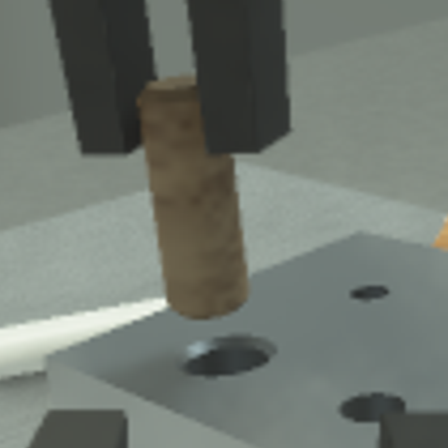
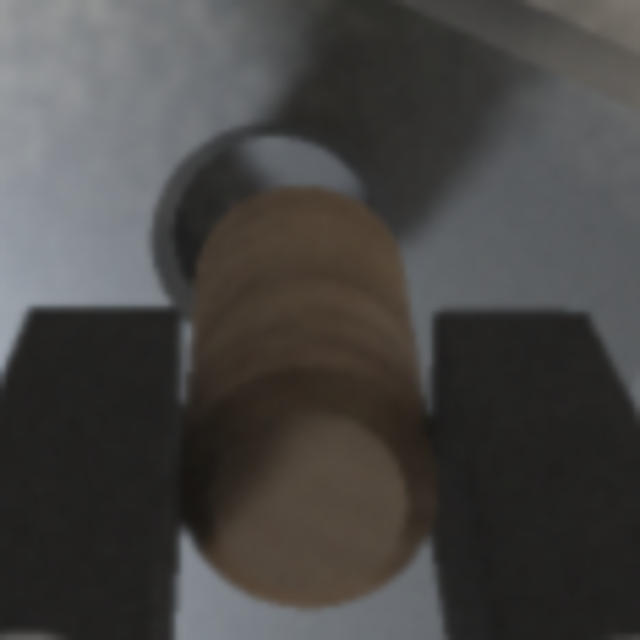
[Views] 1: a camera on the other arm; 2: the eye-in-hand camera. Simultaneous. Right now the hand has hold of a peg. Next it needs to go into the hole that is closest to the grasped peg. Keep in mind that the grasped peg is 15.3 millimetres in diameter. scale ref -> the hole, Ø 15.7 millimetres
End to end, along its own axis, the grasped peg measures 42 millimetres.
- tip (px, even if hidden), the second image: x=300, y=277
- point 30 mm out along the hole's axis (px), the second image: x=275, y=377
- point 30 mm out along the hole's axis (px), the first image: x=204, y=199
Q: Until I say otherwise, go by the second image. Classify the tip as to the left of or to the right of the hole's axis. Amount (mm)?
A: 1.9 mm right
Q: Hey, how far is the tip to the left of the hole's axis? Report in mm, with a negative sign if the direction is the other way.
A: -1.9
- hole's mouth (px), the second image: x=274, y=240
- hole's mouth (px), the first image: x=225, y=355
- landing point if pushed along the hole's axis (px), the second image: x=298, y=239
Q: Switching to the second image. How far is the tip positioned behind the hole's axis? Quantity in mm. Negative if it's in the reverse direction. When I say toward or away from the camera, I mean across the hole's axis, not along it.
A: -0.1
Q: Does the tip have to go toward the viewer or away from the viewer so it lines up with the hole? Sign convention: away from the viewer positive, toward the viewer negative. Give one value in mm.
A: 0.1
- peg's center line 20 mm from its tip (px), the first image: x=195, y=203
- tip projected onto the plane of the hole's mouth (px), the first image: x=216, y=355
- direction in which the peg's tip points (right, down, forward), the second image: [0.03, -0.27, 0.96]
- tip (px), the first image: x=209, y=308
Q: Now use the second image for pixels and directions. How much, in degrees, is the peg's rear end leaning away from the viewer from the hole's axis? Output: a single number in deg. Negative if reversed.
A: 0.0
